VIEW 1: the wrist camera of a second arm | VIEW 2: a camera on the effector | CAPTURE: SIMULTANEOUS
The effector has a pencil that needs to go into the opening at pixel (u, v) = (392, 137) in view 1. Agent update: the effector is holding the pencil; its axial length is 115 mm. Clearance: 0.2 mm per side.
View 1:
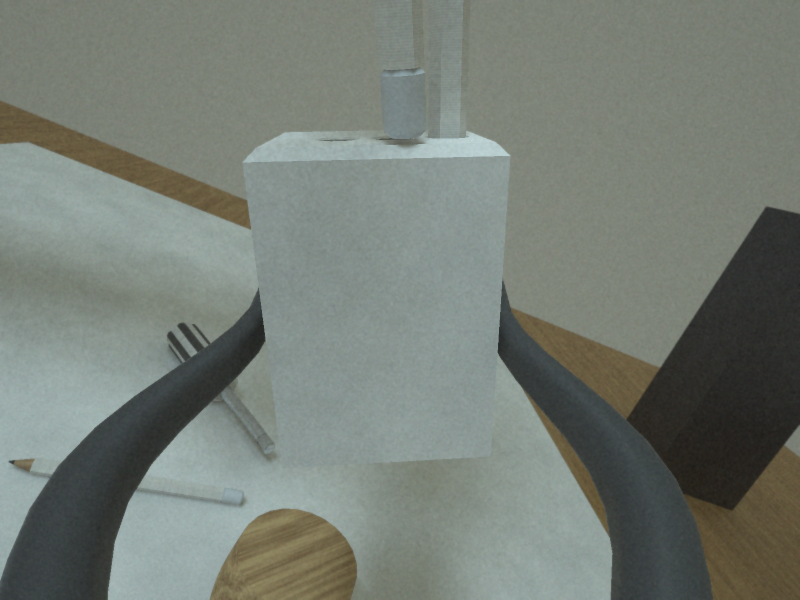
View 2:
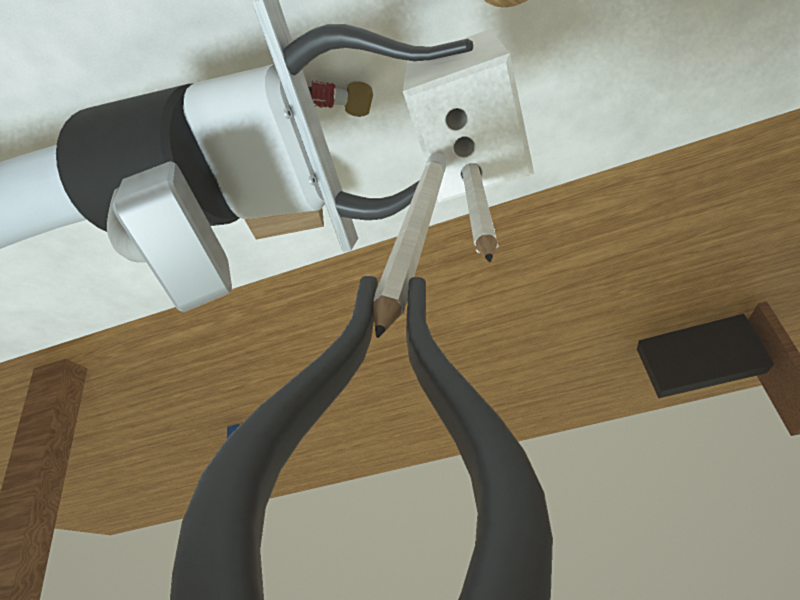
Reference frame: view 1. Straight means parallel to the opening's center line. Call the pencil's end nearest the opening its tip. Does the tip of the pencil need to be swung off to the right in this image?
No.
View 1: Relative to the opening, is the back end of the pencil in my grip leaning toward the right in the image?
No
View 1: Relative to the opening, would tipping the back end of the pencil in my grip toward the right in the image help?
Yes
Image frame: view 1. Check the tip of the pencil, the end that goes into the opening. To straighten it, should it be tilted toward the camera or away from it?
Toward the camera
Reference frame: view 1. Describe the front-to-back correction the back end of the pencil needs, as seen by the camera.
Leaning away from the camera
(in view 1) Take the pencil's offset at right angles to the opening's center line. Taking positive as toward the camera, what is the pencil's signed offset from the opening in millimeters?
+11.5 mm
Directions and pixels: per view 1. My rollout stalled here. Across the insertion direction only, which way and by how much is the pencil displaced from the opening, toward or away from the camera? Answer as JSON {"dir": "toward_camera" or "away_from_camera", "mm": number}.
{"dir": "toward_camera", "mm": 11.5}
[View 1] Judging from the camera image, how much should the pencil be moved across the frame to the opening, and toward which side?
2.5 mm toward the left
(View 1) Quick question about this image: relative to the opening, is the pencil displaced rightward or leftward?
It's displaced rightward.
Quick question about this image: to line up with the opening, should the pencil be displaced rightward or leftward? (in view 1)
It should be displaced leftward.
